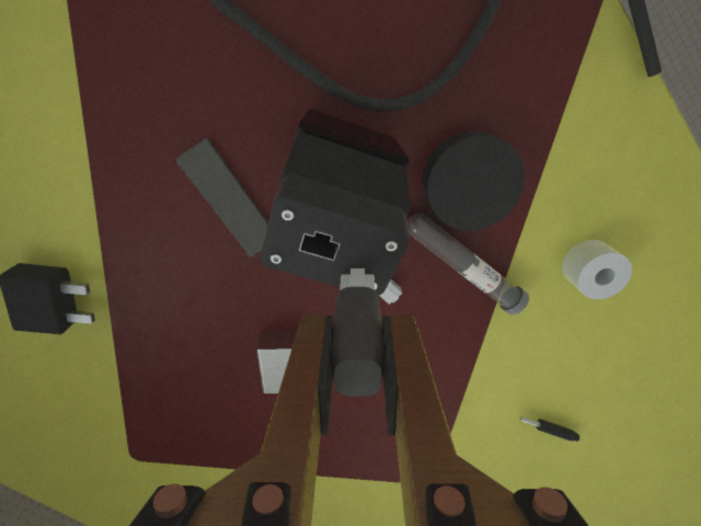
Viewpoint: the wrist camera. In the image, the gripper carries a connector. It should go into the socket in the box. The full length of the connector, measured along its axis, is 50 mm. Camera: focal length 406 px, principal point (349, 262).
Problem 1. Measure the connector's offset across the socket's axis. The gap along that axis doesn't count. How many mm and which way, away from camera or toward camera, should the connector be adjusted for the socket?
11.7 mm toward the camera.

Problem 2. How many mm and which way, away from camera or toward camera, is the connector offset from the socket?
11.7 mm away from the camera.

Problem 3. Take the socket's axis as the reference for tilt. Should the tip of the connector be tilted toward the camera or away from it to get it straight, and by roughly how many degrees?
Toward the camera, 13°

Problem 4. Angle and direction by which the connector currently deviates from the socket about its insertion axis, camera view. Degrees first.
19° counterclockwise

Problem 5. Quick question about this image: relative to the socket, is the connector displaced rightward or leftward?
It's displaced rightward.

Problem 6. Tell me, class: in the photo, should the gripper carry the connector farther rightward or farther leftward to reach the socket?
It should carry it farther leftward.

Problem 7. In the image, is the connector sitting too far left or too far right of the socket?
Right
